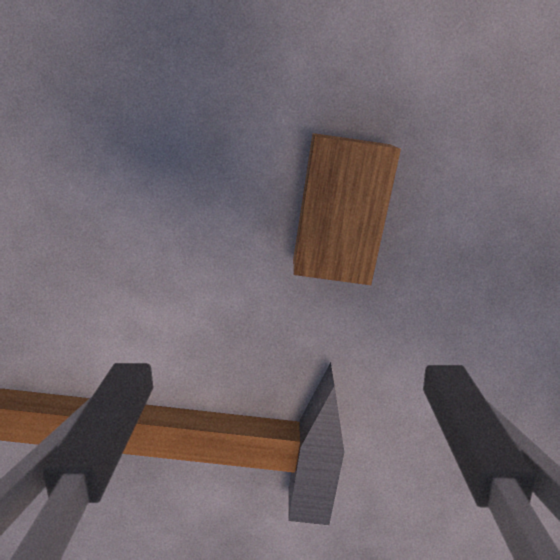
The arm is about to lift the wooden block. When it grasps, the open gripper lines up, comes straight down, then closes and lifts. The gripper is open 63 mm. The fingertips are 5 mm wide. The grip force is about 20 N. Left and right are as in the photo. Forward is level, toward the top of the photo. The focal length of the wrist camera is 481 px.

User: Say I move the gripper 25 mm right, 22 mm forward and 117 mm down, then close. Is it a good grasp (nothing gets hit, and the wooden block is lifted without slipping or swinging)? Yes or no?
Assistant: Yes

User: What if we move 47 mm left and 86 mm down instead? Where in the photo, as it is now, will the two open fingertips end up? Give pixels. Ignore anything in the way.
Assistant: (93, 260) and (249, 261)
